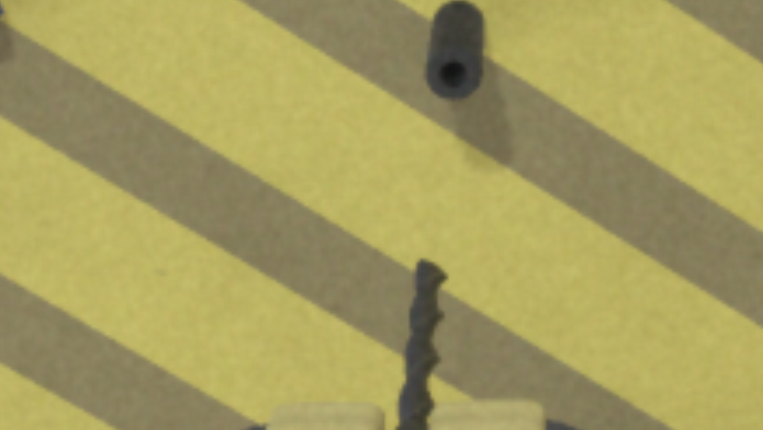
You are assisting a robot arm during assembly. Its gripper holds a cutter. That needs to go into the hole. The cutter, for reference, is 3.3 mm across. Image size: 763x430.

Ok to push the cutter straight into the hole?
Yes. It's lined up and straight, so guide it straight in.
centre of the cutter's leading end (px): (432, 270)
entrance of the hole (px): (453, 74)
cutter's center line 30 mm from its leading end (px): (415, 427)
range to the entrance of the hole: 24.2 cm
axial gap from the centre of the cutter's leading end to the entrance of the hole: 5.70 cm
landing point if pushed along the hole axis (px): (452, 74)
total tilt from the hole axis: 0°
